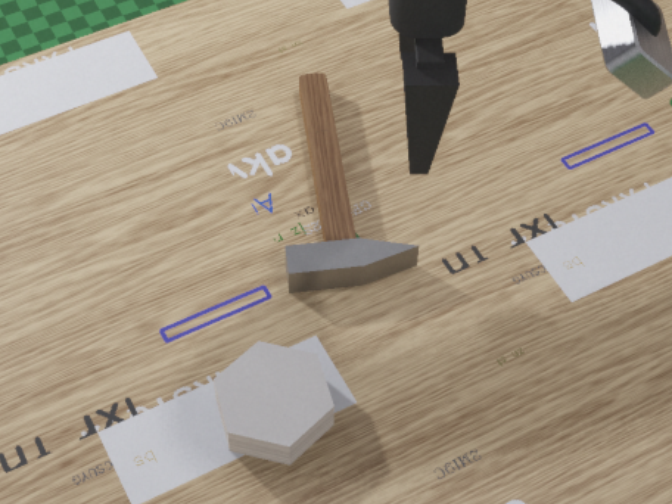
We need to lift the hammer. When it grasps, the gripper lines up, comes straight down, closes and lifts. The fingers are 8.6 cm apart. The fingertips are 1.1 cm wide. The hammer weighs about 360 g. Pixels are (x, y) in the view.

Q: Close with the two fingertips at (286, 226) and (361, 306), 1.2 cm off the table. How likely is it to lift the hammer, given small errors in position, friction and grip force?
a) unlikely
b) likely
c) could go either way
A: b
